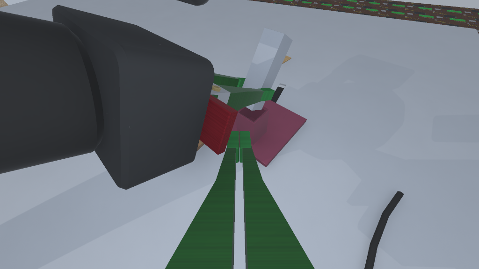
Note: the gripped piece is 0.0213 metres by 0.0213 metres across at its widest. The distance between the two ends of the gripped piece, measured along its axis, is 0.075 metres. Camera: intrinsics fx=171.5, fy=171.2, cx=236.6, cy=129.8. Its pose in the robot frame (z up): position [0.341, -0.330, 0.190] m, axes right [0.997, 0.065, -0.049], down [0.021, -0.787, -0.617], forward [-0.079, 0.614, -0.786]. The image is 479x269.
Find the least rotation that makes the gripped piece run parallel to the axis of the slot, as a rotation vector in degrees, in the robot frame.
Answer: [27, -22, 0]
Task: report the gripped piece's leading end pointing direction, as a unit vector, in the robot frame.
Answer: [-0.36, -0.44, -0.82]
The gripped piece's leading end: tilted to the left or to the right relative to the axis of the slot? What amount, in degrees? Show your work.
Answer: Leading end at (249, 105)
50 mm back along its center line: (268, 60)
If it were straight, that would be at (249, 64)
The difference has a component of 19.1 px to the right
At about 1.07 px/mm, that's 19.1 / 1.07 = 17.9 mm
Its upper end leans asin(17.9 / 50) = 21° that way, so its leading end points to the left
Final answer: left, 21°
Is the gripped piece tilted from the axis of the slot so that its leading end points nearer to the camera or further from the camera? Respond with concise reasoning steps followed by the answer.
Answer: If it were straight, the gripped piece would be seen about 46° from end-on
It's seen about 75° from end-on
Its upper end leans 75 - 46 = 29° further from the camera, so its leading end points nearer to the camera
Final answer: nearer
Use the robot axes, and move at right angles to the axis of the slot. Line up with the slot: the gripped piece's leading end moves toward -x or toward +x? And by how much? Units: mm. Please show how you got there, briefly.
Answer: Move to the right ≈ 3.5 mm, along [1.00, 0.00, 0.00]
Move further from the camera ≈ -0.1 mm, along [0.00, 1.00, 0.00]
x: 3.5 × 1.0 + -0.1 × 0.0 = 3.5 mm
Final answer: +x, 3.5 mm
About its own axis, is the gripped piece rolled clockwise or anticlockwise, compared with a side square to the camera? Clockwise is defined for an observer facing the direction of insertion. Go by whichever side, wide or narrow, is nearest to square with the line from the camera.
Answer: clockwise
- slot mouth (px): (252, 110)
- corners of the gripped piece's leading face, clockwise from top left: (236, 101), (247, 101), (261, 109), (251, 110)
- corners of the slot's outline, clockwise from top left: (238, 111), (251, 101), (266, 109), (253, 120)
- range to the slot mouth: 19.9 cm
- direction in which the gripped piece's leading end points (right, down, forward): [-0.34, 0.85, 0.41]
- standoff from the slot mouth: 7.6 mm
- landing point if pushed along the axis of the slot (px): (249, 110)
